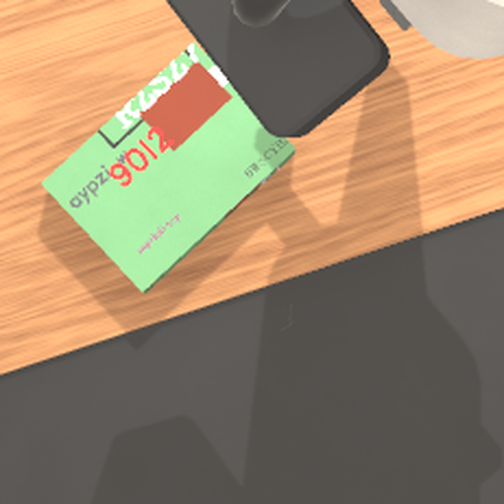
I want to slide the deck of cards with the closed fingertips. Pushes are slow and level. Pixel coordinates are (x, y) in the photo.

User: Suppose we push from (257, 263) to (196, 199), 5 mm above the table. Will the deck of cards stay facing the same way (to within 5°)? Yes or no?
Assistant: Yes
